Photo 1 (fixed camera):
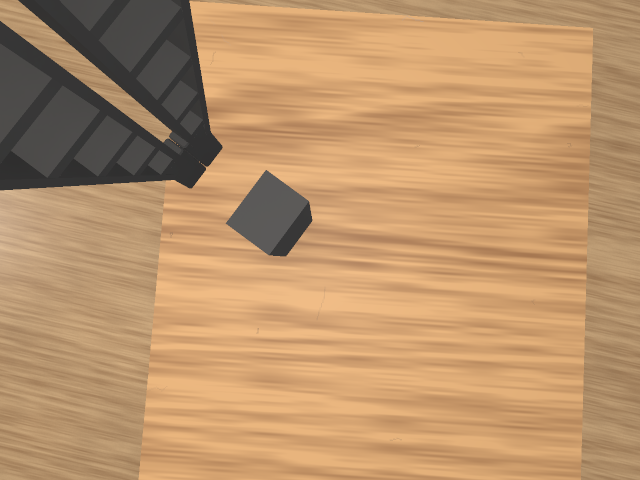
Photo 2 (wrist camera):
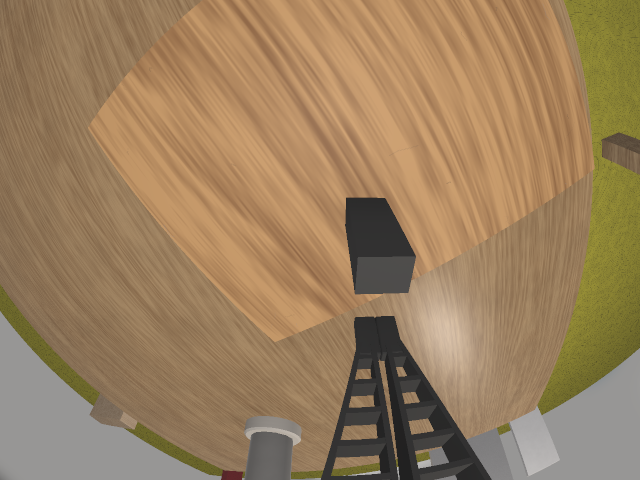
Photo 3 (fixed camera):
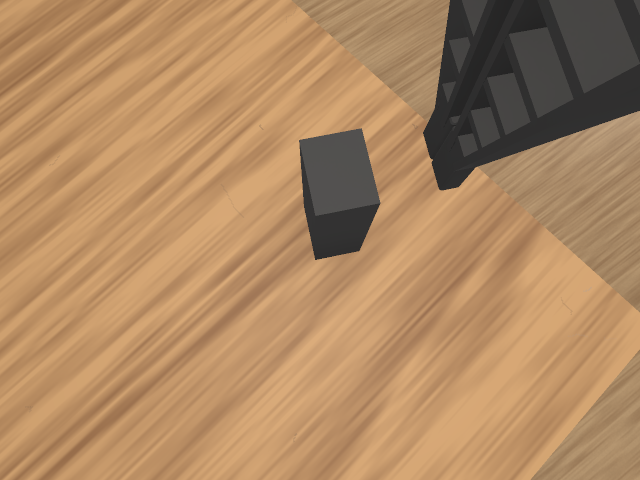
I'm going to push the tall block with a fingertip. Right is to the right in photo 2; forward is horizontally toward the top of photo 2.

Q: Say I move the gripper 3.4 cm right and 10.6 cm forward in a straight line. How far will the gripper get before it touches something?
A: About 2.4 cm
